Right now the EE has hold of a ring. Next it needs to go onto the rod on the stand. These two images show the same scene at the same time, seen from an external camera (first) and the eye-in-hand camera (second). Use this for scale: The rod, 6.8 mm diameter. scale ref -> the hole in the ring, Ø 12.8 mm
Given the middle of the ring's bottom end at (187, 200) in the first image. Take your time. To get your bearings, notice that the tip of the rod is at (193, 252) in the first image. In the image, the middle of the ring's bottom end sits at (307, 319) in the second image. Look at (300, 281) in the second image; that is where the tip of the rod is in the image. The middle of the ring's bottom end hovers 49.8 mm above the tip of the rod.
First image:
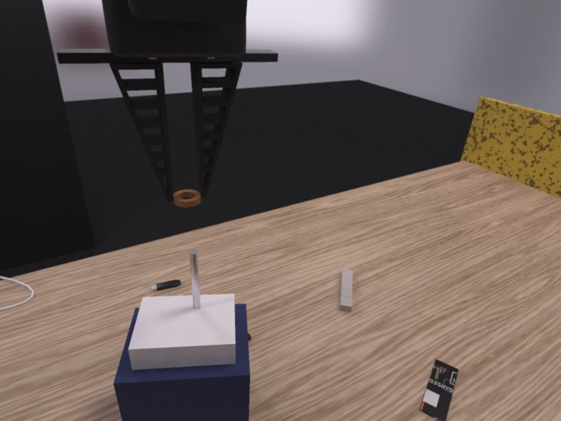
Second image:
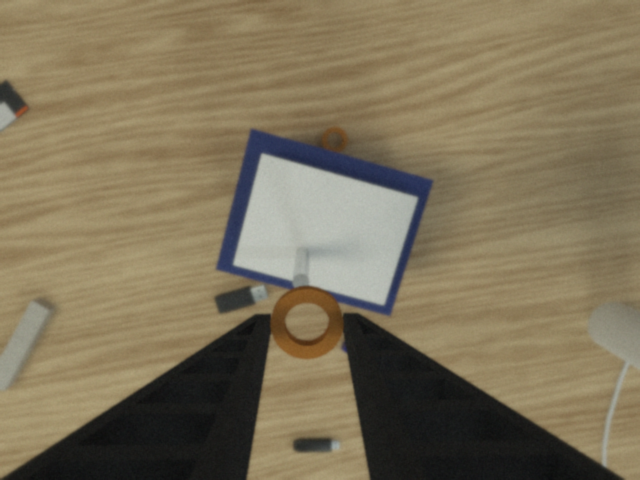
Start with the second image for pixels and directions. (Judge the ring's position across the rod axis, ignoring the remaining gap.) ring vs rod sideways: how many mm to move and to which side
2.5 mm, left
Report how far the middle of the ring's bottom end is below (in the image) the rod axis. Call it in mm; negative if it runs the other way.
-1.7
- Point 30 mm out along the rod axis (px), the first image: (191, 221)
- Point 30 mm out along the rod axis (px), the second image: (299, 304)
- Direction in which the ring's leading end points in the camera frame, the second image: [-0.01, -0.16, 0.99]
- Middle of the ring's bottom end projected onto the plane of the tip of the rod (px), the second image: (307, 277)
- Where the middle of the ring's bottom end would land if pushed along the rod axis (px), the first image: (190, 253)
